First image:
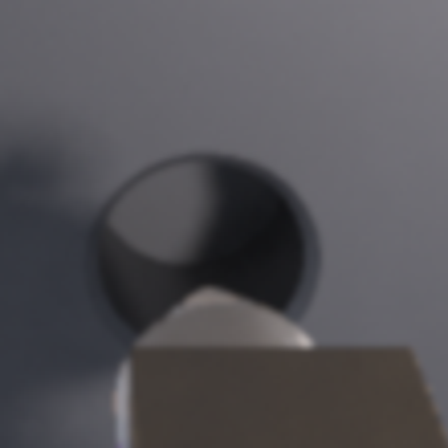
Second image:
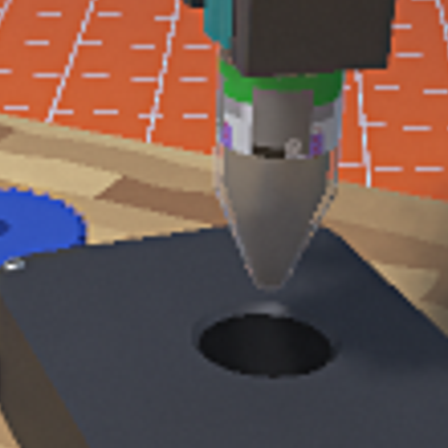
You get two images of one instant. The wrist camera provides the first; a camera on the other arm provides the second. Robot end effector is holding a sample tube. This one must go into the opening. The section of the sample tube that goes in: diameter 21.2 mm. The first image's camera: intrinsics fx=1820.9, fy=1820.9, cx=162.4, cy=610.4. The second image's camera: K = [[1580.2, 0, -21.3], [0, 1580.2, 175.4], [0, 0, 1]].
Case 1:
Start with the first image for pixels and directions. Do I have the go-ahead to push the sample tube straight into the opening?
Yes. It's lined up and straight, so slide it straight in.
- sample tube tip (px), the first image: (209,312)
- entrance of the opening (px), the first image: (202,266)
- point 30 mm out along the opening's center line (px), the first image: (221,396)
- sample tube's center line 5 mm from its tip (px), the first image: (212,333)
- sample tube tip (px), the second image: (268,283)
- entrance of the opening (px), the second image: (265,338)
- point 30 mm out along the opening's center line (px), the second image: (274,189)
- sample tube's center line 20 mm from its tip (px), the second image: (274,182)
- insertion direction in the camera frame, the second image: [0.02, 0.91, 0.41]
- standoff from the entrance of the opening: 11 mm
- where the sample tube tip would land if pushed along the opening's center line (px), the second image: (265,338)
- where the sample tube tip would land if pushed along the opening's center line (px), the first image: (202,266)
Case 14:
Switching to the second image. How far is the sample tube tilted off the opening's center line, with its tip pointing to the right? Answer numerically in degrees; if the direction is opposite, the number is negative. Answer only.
0.0
